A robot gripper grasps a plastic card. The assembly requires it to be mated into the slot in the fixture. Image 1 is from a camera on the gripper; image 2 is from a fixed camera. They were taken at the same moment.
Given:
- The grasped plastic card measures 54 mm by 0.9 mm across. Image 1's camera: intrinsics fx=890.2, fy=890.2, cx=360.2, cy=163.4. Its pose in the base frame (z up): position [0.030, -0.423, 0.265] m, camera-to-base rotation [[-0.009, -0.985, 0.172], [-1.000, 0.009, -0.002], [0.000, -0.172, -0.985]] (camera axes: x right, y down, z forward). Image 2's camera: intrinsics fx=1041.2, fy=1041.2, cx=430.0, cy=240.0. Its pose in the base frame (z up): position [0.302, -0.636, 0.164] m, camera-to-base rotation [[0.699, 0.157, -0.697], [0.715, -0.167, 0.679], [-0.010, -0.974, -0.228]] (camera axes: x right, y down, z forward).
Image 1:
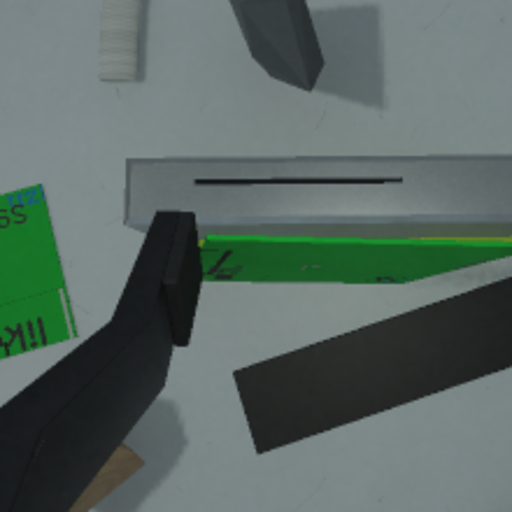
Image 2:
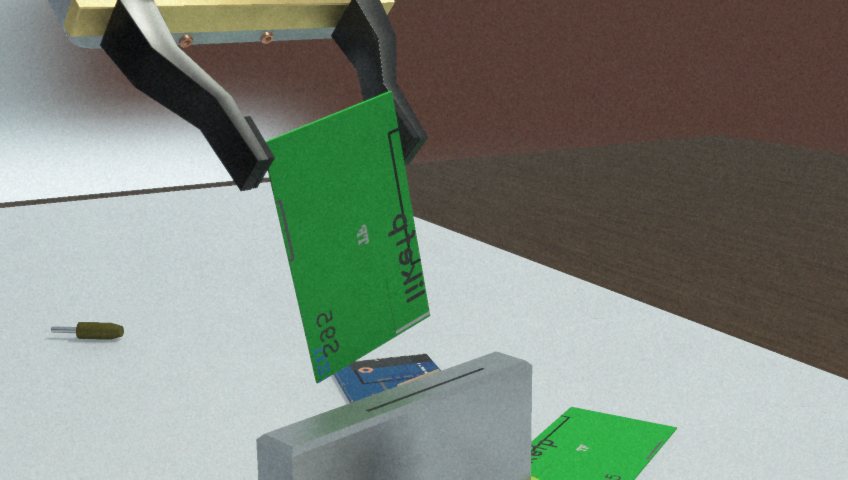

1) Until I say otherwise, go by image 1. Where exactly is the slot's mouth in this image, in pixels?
(298, 181)
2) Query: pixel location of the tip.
(296, 280)
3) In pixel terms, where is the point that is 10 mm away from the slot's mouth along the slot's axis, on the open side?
(295, 175)
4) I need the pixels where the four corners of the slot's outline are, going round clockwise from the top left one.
(197, 179), (399, 177), (399, 183), (197, 184)
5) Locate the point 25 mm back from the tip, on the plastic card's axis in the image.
(314, 272)
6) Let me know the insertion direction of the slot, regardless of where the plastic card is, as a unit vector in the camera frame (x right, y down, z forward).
[0.00, 0.17, 0.99]
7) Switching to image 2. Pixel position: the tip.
(375, 348)
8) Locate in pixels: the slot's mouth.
(428, 388)
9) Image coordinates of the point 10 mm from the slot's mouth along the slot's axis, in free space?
(428, 360)
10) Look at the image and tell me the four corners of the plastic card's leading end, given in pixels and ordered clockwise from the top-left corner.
(319, 381), (426, 317), (427, 317), (320, 382)
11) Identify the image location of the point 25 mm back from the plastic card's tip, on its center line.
(363, 285)
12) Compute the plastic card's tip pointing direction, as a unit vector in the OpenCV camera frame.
[0.15, 0.91, 0.40]
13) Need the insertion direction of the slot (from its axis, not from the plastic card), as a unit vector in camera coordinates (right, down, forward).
[0.01, 0.97, 0.23]
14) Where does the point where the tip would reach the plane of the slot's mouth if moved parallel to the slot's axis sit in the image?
(376, 369)
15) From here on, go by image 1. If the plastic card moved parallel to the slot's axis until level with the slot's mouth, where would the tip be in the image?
(298, 282)
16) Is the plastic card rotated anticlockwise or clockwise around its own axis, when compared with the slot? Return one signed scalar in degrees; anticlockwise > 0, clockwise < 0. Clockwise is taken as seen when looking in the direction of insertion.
-1
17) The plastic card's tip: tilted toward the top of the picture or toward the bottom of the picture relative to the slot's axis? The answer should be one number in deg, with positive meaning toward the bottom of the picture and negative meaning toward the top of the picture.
2
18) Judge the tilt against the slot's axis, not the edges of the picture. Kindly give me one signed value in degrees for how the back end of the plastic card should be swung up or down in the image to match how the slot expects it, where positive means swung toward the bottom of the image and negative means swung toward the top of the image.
+2°
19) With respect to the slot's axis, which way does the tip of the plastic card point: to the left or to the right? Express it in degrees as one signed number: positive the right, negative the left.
-13
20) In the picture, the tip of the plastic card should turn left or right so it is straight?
right
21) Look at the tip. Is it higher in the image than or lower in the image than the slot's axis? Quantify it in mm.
26.3 mm lower
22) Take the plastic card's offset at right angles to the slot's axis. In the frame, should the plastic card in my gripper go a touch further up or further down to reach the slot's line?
up
